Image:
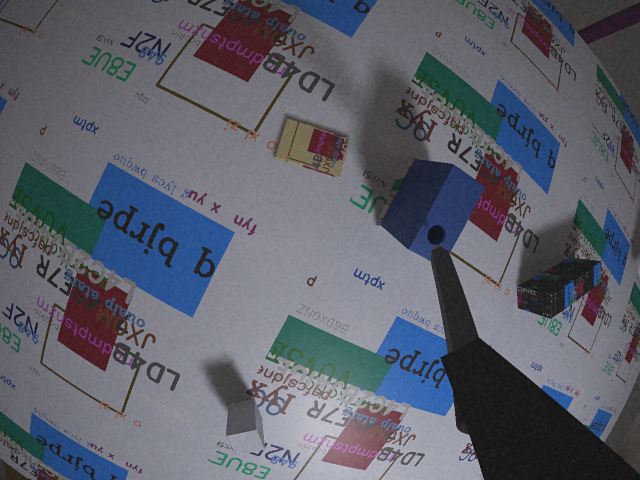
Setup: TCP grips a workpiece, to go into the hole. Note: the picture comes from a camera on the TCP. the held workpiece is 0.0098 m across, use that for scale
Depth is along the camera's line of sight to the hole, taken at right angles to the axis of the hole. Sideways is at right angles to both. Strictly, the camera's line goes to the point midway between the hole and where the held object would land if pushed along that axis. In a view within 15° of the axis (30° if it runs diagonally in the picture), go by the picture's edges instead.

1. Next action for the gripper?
Tilt the workpiece's tail end 12 deg up in the image and 15 deg farther from the camera, pivoting on its leading end. Move the workpiece 5 mm up in the image and 2 mm farther from the camera. Then push it straight in.
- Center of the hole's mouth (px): x=436, y=234
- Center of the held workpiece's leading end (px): x=436, y=245
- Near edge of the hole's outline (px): x=429, y=230
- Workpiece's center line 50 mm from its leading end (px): x=449, y=291
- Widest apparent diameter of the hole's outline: 19 px
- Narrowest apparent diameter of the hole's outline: 16 px
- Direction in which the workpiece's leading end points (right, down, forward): [0.25, -0.32, 0.91]
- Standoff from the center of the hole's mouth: 9 mm
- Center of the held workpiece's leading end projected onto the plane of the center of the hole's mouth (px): x=429, y=240
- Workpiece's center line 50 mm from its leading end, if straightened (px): x=490, y=284
